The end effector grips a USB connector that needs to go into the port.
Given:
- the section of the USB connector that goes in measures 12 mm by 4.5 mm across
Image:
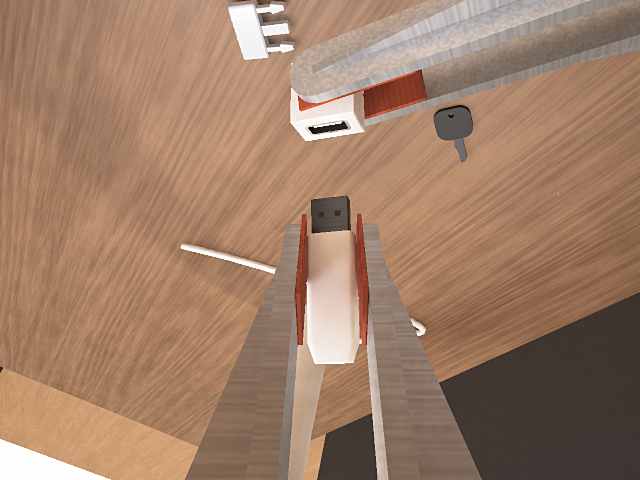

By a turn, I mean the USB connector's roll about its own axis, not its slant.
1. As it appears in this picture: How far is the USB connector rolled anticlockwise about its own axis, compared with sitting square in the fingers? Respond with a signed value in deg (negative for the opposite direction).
13
